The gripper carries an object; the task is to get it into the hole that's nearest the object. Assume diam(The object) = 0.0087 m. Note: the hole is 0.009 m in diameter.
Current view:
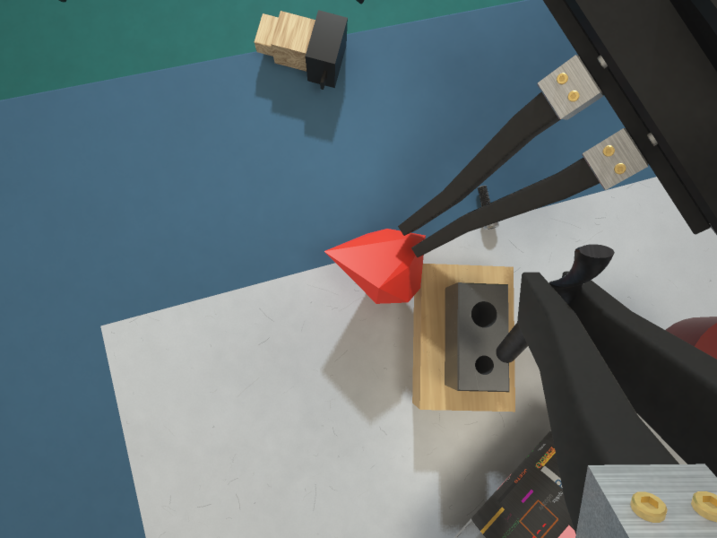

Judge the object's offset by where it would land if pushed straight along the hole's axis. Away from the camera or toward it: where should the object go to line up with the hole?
Toward it
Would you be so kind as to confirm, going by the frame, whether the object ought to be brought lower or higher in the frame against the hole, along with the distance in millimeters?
Lower, 6.6 mm
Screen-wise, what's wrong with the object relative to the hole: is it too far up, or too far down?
It's too far up on the screen.
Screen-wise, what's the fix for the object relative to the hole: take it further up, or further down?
Take it further down on the screen.
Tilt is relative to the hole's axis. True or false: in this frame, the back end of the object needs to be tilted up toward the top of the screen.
False
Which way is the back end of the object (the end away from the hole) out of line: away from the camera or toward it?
Toward it
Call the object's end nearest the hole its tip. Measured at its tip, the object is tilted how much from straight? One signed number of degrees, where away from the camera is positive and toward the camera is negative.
+8°
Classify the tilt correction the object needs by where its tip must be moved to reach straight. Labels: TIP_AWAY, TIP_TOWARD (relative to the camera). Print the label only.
TIP_TOWARD
